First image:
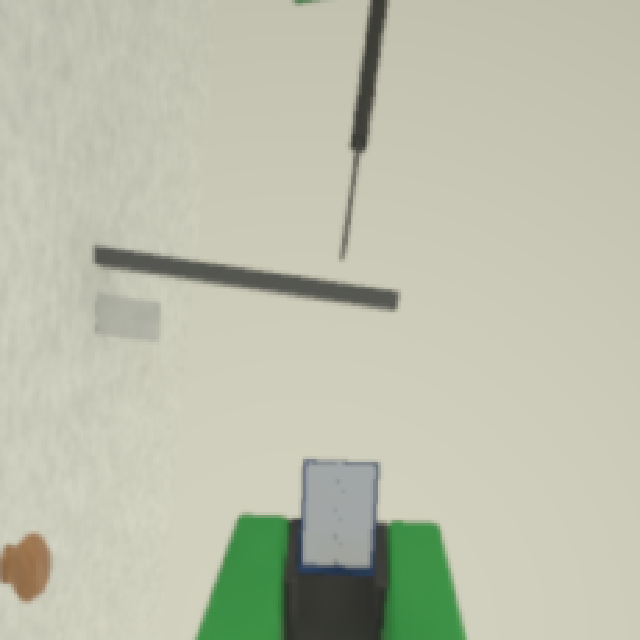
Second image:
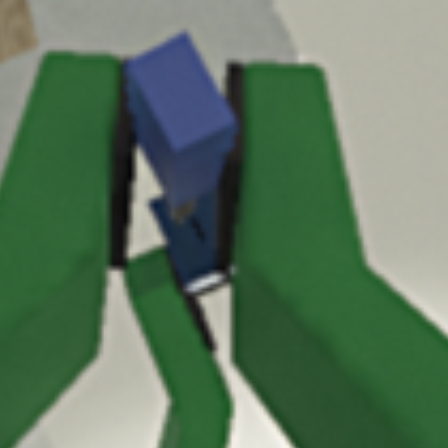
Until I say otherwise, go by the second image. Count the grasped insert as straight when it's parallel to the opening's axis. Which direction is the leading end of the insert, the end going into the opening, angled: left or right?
left
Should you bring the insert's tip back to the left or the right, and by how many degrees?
The right, 5°
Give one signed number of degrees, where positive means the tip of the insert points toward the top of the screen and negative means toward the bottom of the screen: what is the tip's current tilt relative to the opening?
-2
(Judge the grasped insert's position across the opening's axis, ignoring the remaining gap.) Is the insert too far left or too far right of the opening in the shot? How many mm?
Left, 1.3 mm
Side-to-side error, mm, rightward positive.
-1.3 mm
